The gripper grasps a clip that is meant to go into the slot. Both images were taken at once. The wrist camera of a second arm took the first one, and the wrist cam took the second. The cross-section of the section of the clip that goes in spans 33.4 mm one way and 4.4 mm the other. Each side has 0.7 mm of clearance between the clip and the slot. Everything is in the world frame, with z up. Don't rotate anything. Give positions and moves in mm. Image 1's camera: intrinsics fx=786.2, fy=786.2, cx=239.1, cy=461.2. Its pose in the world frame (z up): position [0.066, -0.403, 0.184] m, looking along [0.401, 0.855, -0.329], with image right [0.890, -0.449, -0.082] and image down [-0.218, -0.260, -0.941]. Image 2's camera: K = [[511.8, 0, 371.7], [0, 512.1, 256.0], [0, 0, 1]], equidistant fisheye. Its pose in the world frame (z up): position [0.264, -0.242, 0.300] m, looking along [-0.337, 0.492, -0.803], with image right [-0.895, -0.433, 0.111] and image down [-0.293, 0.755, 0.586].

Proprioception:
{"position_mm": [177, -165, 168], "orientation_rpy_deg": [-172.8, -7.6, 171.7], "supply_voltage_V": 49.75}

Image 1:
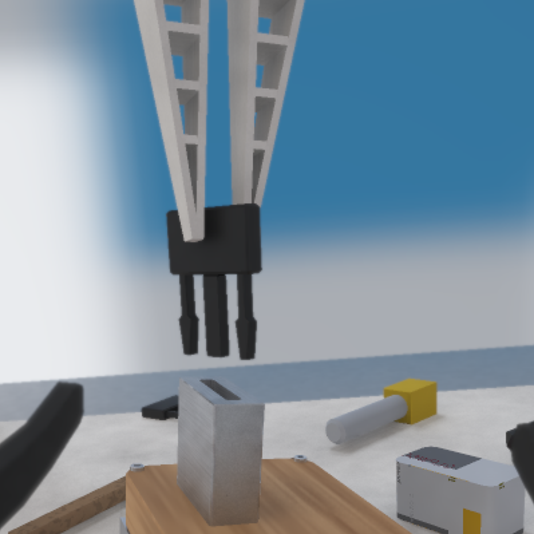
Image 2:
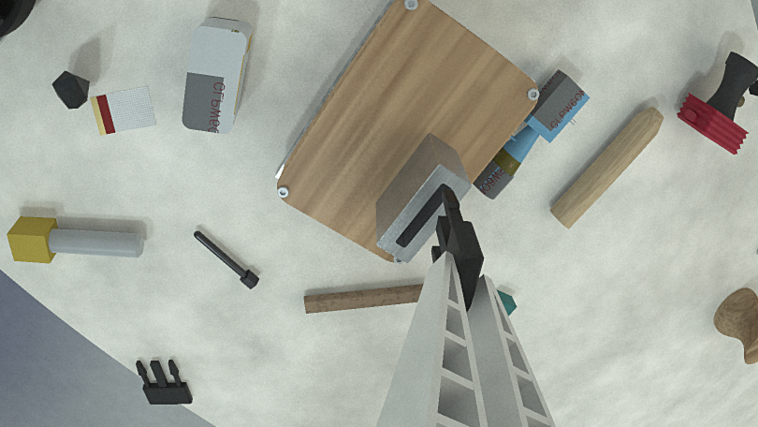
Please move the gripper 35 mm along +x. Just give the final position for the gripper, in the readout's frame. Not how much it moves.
[212, -165, 168]
